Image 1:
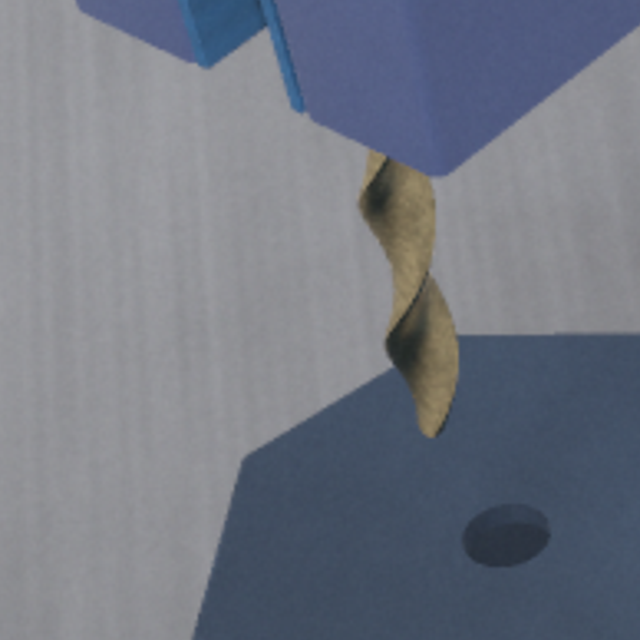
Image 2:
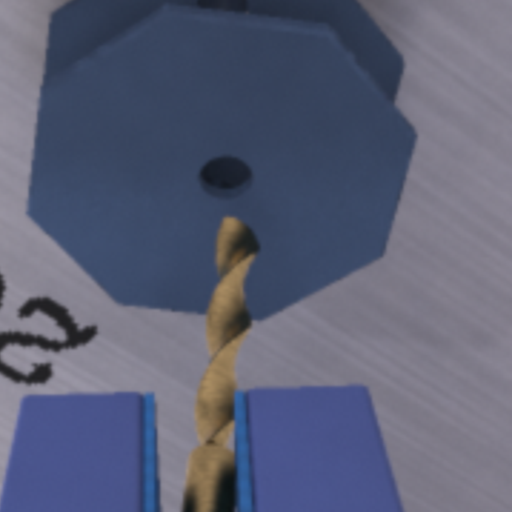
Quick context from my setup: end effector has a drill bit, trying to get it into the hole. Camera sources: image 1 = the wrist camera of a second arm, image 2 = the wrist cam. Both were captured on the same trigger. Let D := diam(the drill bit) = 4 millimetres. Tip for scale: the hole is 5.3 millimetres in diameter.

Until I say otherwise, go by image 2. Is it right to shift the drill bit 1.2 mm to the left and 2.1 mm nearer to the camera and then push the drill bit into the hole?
No. That move goes the wrong way. Tilt the drill bit's tail end 5° to the right, pivoting on its leading end. Move the drill bit 1.2 mm to the left and 2.1 mm further from the camera. Then guide it straight in.
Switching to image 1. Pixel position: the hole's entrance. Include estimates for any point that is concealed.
(506, 535)
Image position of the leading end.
(432, 411)
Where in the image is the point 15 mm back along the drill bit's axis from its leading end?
(397, 210)
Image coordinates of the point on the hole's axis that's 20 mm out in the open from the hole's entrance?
(442, 270)
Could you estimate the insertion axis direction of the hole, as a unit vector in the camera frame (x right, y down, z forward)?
[0.09, 0.64, 0.76]
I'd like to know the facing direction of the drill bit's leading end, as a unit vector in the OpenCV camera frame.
[0.02, 0.60, 0.80]
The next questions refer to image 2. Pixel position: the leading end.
(239, 230)
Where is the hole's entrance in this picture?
(225, 177)
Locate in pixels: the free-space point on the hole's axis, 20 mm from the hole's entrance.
(228, 315)
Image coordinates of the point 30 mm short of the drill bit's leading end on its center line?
(212, 475)
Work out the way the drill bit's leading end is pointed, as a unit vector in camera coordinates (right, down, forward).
[0.13, -0.60, 0.79]
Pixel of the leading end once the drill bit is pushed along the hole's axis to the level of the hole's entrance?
(237, 160)
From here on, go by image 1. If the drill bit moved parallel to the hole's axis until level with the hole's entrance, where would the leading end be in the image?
(467, 548)
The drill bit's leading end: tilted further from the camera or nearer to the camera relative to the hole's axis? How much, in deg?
further, 4°
